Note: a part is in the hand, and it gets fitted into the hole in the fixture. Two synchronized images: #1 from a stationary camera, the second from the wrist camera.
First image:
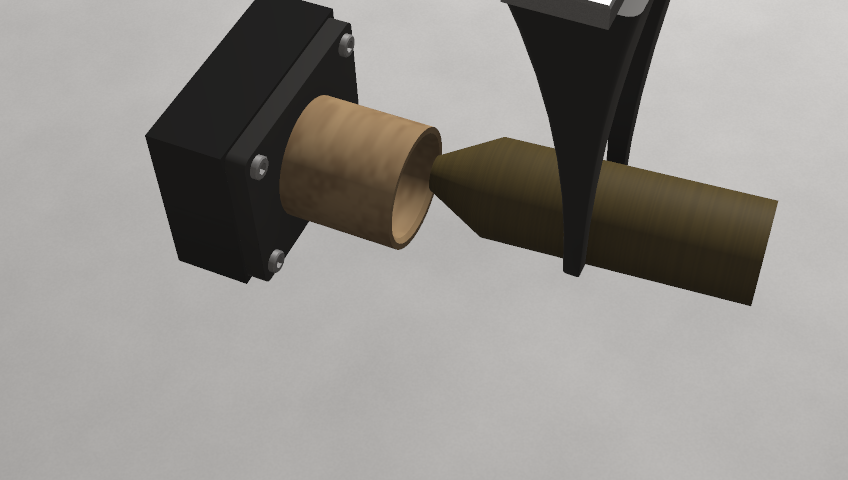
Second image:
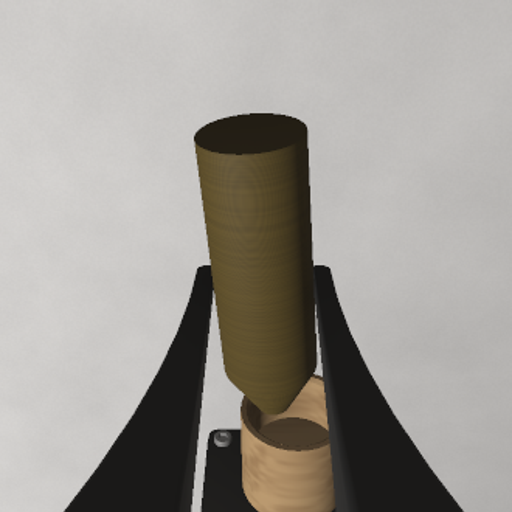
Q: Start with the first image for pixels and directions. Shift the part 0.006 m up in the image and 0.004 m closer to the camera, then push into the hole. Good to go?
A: Not yet. That move goes the wrong way. Swing the part's back end 3.2° down in the image and 2.7° closer to the camera, pivoting on its tip. Shift the part 0.006 m down in the image and 0.004 m closer to the camera. Then push it straight in.
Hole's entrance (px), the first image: [416, 188]
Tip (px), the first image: [435, 173]
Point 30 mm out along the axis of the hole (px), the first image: [514, 219]
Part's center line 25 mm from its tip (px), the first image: [518, 193]
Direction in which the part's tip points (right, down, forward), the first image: [-0.94, -0.24, 0.24]
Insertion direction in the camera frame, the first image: [-0.91, -0.29, 0.29]
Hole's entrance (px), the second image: [295, 408]
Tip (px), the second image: [274, 403]
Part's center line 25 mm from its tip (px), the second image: [269, 343]
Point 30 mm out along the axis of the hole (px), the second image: [298, 336]
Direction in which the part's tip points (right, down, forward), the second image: [0.07, 0.87, 0.49]
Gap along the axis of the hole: 0.003 m
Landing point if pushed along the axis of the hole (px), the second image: [274, 409]
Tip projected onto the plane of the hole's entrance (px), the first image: [426, 170]
